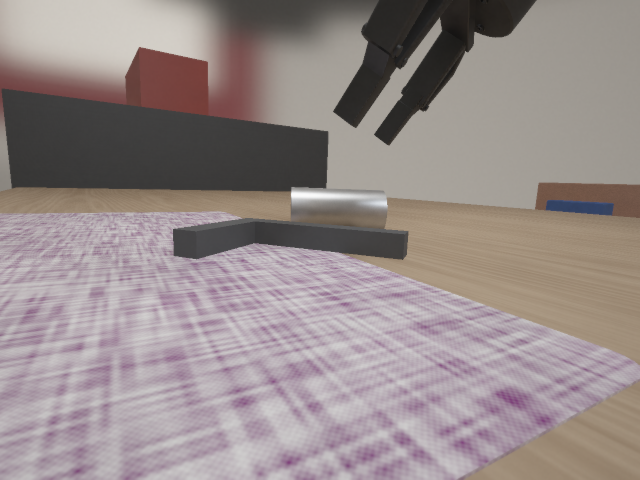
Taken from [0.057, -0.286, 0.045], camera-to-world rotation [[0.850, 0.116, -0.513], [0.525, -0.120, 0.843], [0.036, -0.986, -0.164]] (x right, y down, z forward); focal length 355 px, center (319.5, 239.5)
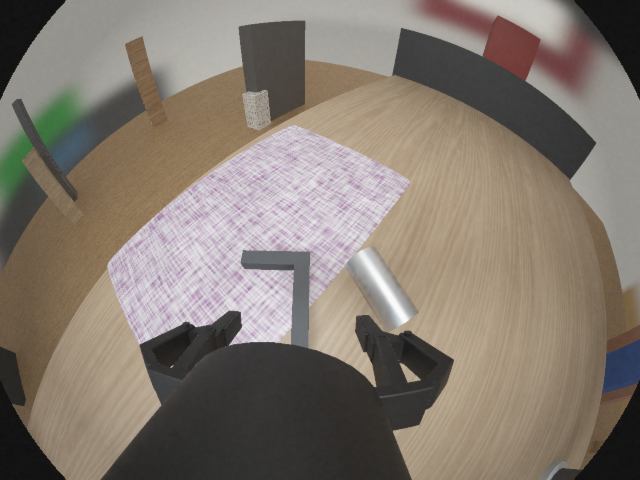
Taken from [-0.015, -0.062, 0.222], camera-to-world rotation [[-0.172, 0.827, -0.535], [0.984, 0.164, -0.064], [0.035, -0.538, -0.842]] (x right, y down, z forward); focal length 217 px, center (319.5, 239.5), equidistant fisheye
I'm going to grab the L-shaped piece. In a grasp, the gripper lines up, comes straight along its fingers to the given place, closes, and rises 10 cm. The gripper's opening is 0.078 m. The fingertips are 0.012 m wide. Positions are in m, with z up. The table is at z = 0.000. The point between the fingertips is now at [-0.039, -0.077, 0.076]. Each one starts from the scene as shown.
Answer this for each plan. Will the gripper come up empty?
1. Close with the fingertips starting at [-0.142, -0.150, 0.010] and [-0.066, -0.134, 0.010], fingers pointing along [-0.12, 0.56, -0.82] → No.
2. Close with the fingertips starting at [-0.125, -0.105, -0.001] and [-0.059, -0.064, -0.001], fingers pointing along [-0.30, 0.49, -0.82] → Yes.
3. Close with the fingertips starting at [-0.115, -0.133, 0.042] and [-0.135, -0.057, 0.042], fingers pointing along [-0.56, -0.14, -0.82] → Yes.
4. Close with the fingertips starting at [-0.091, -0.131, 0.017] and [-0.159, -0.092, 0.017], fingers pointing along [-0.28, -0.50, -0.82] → Yes.
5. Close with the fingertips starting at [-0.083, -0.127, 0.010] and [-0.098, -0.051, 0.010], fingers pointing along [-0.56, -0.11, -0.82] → No.
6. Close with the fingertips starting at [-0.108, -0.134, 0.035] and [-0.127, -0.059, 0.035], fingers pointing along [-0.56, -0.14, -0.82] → Yes.
